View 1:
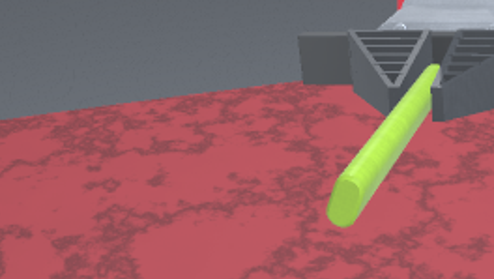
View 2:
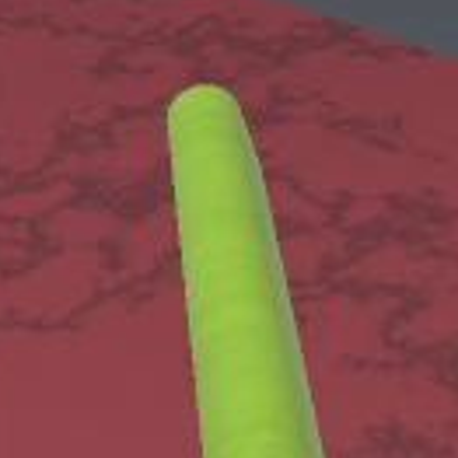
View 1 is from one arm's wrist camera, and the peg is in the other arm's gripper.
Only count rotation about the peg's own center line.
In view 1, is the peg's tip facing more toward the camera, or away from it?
Toward

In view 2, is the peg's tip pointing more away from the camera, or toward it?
Away

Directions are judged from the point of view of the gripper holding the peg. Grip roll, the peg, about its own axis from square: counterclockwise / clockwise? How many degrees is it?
22.2° counterclockwise

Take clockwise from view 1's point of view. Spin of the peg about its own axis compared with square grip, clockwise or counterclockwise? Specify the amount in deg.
22.2° clockwise

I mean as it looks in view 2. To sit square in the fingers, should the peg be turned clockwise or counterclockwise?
Clockwise

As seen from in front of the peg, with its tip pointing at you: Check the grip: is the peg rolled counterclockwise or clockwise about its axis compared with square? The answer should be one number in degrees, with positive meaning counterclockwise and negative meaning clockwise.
-22.2
